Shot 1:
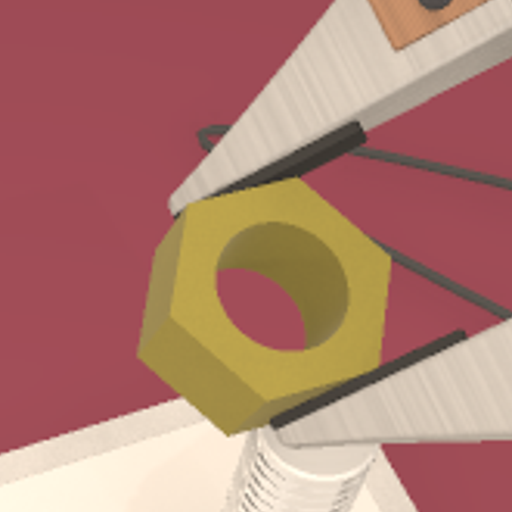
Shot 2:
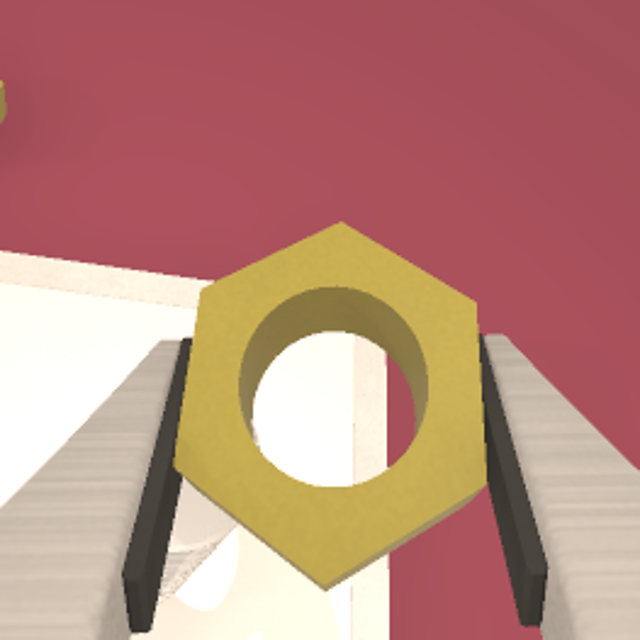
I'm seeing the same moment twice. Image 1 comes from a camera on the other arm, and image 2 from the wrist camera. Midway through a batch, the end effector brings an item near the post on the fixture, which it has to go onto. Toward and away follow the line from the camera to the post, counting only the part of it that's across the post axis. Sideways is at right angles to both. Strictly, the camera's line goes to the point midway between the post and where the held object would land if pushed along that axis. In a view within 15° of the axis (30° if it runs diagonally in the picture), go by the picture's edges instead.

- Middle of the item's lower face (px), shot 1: [242, 328]
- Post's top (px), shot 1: [318, 424]
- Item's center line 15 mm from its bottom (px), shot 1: [277, 291]
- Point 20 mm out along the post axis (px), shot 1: [347, 353]
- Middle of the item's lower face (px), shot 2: [333, 414]
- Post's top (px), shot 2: [184, 459]
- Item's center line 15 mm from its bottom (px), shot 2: [333, 384]
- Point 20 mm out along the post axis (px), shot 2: [207, 412]
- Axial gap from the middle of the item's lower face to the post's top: 5.2 mm
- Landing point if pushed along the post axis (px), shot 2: [323, 425]
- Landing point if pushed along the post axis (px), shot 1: [237, 347]

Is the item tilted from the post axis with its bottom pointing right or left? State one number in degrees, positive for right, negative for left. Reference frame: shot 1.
-13

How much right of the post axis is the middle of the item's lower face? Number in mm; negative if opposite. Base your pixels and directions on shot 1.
-15.8

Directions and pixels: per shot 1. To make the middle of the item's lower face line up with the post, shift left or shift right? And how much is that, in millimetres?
Right, 15.8 mm

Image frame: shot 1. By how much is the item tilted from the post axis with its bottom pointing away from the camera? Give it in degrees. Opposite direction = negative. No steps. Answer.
8

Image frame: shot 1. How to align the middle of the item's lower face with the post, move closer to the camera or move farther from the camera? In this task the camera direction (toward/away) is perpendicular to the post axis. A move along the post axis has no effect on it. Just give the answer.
Closer

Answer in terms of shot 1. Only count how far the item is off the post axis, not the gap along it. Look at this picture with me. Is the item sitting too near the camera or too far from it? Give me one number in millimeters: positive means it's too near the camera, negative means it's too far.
-9.1 mm
